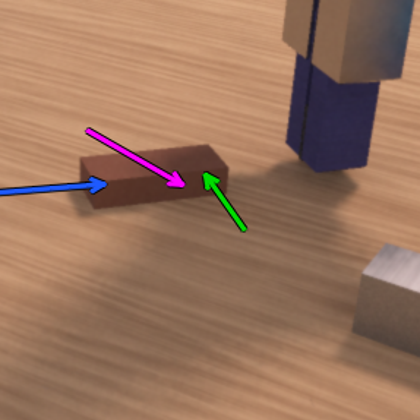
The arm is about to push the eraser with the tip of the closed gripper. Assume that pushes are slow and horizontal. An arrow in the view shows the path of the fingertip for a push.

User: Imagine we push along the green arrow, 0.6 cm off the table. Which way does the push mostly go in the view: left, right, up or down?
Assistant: up

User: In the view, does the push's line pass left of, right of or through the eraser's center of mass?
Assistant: Right of it

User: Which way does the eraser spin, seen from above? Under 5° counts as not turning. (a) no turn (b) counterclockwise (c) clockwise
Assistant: b
